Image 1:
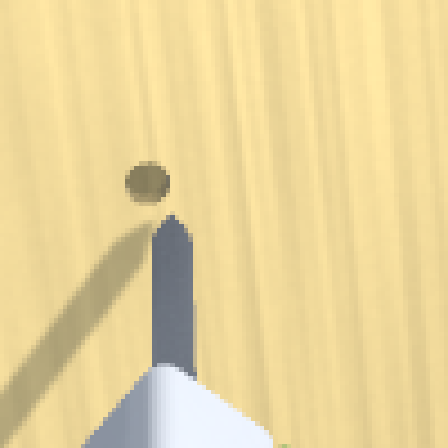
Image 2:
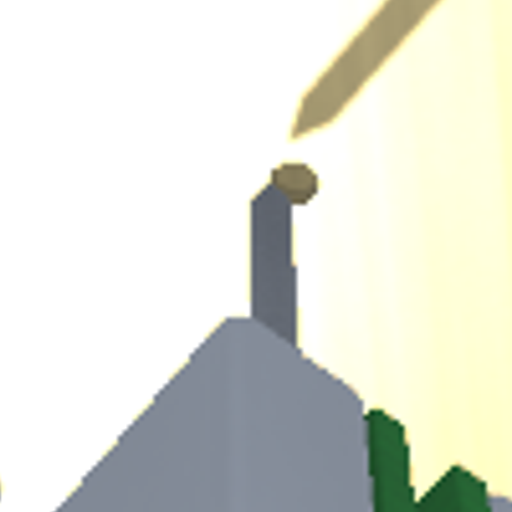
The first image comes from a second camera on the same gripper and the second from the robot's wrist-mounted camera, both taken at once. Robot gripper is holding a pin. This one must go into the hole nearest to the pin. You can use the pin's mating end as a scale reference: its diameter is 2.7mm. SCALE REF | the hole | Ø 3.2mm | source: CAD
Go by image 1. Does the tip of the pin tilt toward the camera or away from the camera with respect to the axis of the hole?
toward
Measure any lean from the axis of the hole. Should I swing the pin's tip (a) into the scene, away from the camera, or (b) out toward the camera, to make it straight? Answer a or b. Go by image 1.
a
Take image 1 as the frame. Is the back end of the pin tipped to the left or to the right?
left
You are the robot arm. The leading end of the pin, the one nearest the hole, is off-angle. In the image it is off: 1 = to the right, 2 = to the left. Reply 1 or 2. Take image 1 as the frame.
1
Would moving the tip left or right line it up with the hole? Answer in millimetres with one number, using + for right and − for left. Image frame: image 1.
-0.9
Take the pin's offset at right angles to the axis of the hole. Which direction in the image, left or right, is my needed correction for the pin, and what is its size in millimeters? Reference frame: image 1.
Left, 0.9 mm
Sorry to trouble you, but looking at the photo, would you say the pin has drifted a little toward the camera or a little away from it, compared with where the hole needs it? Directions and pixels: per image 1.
away
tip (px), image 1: [171, 215]
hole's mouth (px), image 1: [147, 183]
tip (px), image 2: [268, 184]
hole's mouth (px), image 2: [293, 183]
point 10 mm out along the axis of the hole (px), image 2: [280, 260]
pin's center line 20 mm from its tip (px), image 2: [274, 323]
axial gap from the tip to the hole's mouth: 3.0 mm
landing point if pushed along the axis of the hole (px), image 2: [272, 162]
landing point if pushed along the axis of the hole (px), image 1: [166, 201]
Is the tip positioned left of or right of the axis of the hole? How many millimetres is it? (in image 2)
left, 1.5 mm
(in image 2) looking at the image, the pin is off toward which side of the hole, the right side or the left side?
the left side
